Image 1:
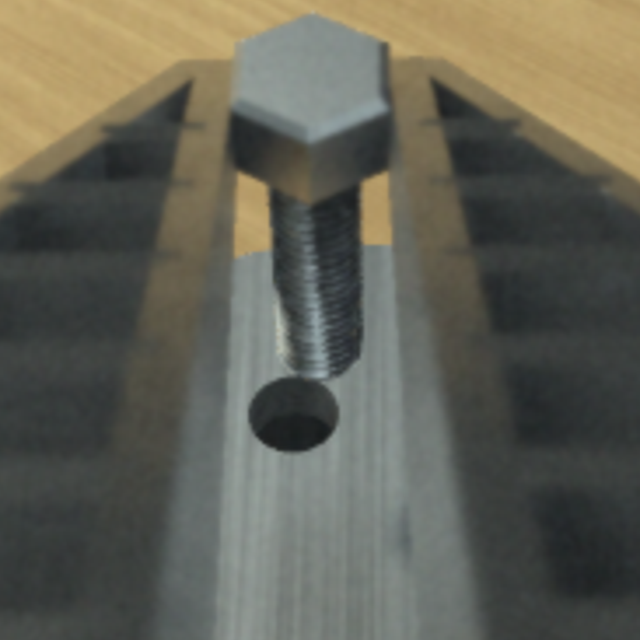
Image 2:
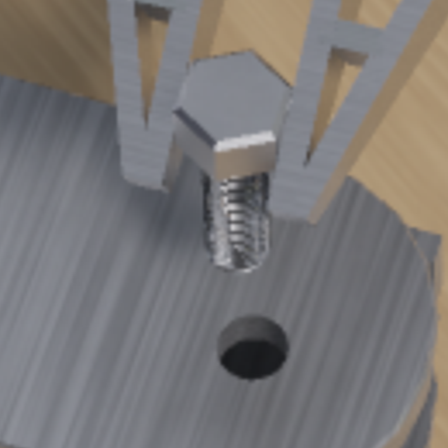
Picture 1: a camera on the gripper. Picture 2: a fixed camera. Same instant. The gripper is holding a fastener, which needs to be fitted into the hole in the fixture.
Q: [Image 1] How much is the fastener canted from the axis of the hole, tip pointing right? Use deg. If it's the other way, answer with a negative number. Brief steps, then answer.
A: Tip at [320, 347]
20 mm back along its center line: [313, 152]
If it were straight, that would be at [316, 150]
The difference has a component of 2.8 px left
At about 16.29 px/mm, that's 2.8 / 16.29 = 0.2 mm
Its rear end leans asin(0.2 / 20) = 1° that way, so its tip points right
=> 1
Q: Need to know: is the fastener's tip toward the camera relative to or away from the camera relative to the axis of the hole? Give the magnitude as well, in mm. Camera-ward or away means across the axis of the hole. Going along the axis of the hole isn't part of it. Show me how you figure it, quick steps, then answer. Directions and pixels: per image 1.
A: Image 1: tip at [320, 347], hole at [293, 413]
Image 2: tip at [237, 246], hole at [252, 347]
Let g be the gap along the axis, d the offset away from image 1's camera, and s the offset to the right in image 1
s ≈ 2.0 mm
In image 1 it looks 4.4 mm out along the axis: 0.57 g + 0.82 d - 0.01 s = 4.4
In image 2 it looks 9.2 mm out along the axis: 0.45 g - 0.85 d + 0.26 s = 9.2
Solving: g = 12.7 mm, d = -3.5 mm
=> toward, 3.5 mm
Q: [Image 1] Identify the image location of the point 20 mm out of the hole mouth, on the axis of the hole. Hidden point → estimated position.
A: [287, 240]
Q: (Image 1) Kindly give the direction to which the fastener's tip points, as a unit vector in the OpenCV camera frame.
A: [-0.01, 0.73, 0.68]
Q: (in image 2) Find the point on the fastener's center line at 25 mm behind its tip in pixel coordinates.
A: [233, 110]
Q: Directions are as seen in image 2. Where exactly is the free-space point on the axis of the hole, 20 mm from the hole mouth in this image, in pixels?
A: [247, 246]
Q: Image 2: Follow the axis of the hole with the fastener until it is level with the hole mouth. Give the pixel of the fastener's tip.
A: [240, 310]
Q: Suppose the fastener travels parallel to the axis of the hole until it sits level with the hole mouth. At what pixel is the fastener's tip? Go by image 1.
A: [322, 452]
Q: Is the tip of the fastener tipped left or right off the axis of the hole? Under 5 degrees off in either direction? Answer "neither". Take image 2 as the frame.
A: neither
